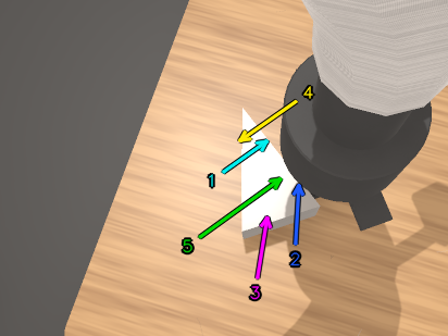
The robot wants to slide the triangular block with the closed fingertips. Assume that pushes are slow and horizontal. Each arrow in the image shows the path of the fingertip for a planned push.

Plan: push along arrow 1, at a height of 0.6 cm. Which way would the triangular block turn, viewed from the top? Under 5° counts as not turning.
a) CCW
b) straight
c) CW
c
